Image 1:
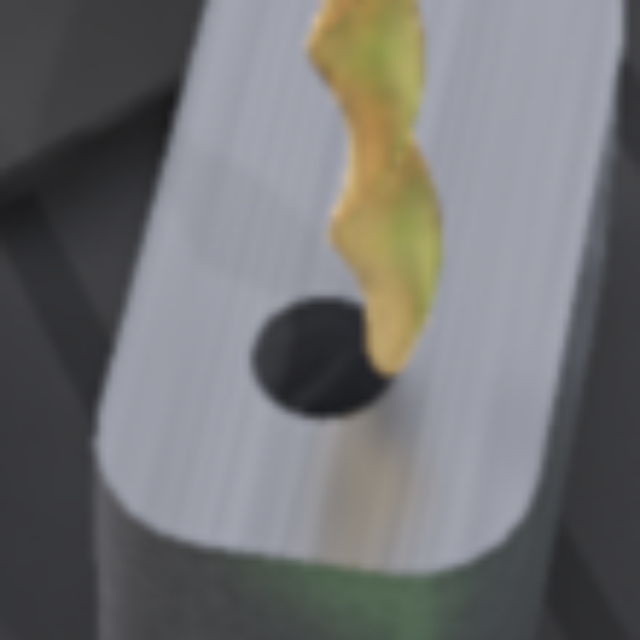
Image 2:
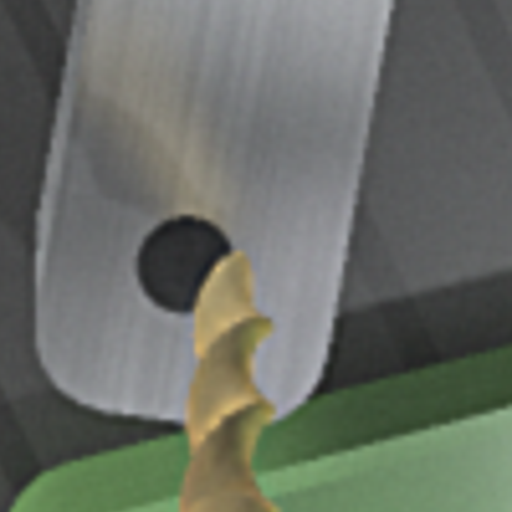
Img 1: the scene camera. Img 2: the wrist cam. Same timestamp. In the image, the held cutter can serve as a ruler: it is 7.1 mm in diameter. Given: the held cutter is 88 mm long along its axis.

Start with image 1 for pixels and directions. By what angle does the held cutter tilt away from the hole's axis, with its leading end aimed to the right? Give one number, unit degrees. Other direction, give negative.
+5.3
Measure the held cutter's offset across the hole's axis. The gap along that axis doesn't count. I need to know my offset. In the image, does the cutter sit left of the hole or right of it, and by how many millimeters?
Right of it, 4.3 mm
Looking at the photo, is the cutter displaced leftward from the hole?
No
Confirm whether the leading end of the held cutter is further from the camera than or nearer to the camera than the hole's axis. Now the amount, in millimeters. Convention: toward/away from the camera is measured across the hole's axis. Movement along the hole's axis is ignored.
Nearer, 0.7 mm
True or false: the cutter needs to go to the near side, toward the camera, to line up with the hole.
False
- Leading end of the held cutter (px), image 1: x=394, y=326
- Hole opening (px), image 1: x=324, y=357
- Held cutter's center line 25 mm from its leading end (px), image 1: x=367, y=74
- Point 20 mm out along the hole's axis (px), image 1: x=331, y=161
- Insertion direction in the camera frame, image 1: [-0.08, 0.76, 0.65]
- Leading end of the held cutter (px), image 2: x=235, y=288
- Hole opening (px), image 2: x=185, y=264
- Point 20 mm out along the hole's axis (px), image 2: x=199, y=347
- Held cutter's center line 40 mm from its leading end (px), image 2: x=229, y=483
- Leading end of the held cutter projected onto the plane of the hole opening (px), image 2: x=231, y=272
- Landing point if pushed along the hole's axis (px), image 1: x=392, y=368
